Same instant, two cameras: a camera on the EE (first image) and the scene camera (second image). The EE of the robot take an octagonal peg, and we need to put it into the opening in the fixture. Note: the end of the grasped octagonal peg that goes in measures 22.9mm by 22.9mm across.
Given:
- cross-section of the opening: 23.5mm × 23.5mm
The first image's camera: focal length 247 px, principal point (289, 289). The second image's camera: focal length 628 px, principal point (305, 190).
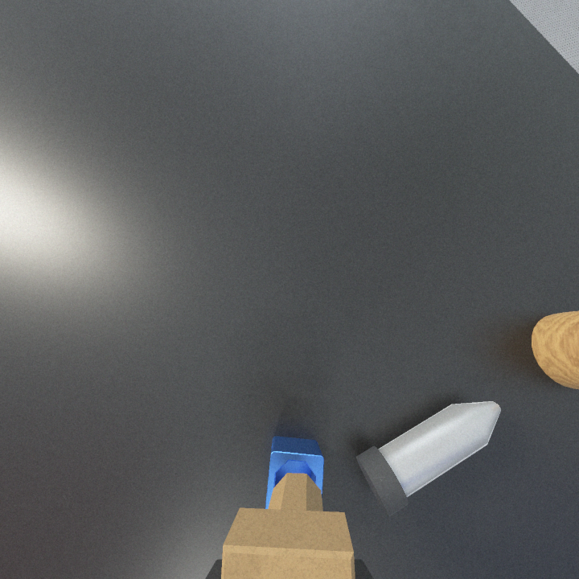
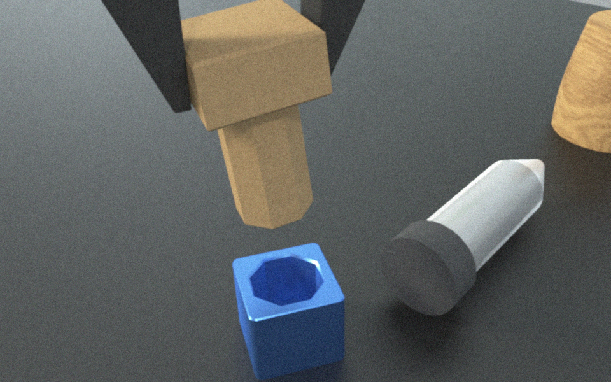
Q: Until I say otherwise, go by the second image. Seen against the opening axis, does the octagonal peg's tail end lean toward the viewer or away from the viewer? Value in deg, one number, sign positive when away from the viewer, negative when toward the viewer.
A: -1

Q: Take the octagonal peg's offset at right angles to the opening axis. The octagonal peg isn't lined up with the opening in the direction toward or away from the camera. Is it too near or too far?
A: Too far

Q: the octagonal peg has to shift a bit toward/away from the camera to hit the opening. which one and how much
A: toward, 4.9 mm

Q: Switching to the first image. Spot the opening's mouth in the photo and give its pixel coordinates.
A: (295, 484)

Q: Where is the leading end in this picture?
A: (297, 499)

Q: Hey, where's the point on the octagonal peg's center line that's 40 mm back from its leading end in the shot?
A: (292, 569)

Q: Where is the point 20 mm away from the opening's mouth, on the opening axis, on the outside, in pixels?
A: (297, 505)

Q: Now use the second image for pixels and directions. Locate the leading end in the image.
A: (275, 207)

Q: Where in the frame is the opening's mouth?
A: (286, 278)

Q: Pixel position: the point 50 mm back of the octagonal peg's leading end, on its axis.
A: (246, 62)

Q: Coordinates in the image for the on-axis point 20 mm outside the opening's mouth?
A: (283, 230)

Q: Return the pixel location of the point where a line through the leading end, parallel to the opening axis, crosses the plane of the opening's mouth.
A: (279, 269)

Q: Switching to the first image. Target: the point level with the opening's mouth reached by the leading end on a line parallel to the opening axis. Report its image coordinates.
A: (294, 474)

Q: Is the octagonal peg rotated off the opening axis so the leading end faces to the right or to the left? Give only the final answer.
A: right

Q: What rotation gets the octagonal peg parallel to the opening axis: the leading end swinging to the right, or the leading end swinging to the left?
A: left

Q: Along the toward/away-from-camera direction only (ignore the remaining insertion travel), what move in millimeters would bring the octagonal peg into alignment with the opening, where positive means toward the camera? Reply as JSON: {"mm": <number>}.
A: {"mm": -5.3}

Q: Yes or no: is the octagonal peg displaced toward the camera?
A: Yes
